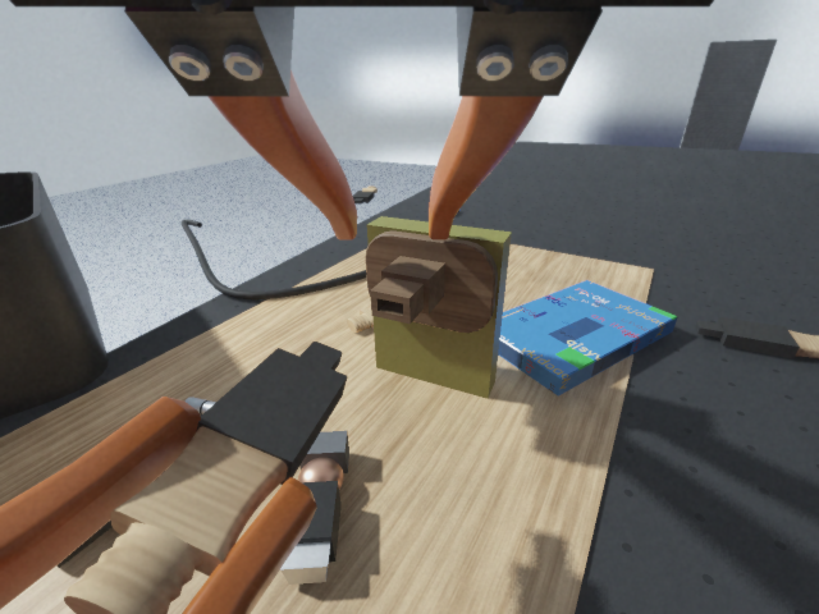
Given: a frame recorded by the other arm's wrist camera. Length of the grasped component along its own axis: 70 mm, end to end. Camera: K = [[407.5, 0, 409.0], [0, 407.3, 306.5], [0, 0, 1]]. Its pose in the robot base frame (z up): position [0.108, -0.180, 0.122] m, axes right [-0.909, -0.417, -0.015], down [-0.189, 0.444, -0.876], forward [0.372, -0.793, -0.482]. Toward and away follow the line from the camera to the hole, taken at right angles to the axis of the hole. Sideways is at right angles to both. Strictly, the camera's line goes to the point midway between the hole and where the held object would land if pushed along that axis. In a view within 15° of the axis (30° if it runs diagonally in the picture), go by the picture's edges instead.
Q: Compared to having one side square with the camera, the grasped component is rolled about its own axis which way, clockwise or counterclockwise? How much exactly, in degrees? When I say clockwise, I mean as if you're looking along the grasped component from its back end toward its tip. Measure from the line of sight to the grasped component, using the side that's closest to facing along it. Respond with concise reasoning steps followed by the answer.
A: Across its tip, its midline runs from [315, 346] to [340, 356]
Square to the camera, that would run from [317, 342] to [338, 359]
So it's rolled about 21° counterclockwise
Answer: counterclockwise, 21°

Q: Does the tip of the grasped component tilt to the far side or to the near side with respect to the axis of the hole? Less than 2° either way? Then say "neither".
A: far side

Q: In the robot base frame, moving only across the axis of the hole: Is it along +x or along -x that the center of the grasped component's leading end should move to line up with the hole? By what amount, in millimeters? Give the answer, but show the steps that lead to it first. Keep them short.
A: Move toward the bottom of the picture ≈ 3.3 mm, along [-0.75, 0.00, -0.67]
Move to the far side ≈ -1.9 mm, along [0.67, 0.00, -0.75]
x: 3.3 × -0.75 + -1.9 × 0.67 = -3.7 mm
Answer: -x, 3.7 mm

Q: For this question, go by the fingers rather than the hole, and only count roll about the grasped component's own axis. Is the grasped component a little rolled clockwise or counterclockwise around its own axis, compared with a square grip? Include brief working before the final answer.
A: Across its tip, its midline runs from [315, 346] to [340, 356]
Square in the fingers, that would run from [316, 344] to [340, 357]
So it's rolled about 7° counterclockwise
Answer: counterclockwise

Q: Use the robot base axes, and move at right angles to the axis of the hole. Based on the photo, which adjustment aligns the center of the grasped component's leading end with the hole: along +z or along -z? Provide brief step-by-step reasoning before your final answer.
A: Move toward the bottom of the picture ≈ 3.3 mm, along [-0.75, 0.00, -0.67]
Move to the far side ≈ -1.9 mm, along [0.67, 0.00, -0.75]
z: 3.3 × -0.67 + -1.9 × -0.75 = -0.8 mm
Answer: -z

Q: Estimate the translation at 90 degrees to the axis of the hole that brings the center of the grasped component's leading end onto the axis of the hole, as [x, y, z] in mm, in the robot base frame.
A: [-3.7, 0.0, -0.8]

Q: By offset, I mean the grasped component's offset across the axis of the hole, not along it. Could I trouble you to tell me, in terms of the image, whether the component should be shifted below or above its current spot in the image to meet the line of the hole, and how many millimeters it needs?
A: Below, 3.3 mm

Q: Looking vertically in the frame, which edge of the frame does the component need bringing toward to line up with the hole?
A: The bottom edge

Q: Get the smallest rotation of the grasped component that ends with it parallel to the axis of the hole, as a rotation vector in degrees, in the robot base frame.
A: [-5, 0, -11]

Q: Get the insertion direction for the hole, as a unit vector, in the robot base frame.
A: [0.00, -1.00, 0.00]

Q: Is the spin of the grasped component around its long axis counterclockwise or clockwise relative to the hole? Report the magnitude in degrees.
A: clockwise, 16°

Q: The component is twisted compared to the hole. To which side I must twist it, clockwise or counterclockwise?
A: Counterclockwise
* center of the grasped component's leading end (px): [328, 351]
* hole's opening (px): [390, 307]
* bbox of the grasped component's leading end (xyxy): [314, 341, 341, 360]
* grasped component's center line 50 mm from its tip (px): [206, 496]
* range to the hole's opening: 13.7 cm
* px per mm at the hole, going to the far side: 2.3
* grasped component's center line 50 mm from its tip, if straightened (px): [170, 496]
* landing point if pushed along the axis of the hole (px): [380, 303]
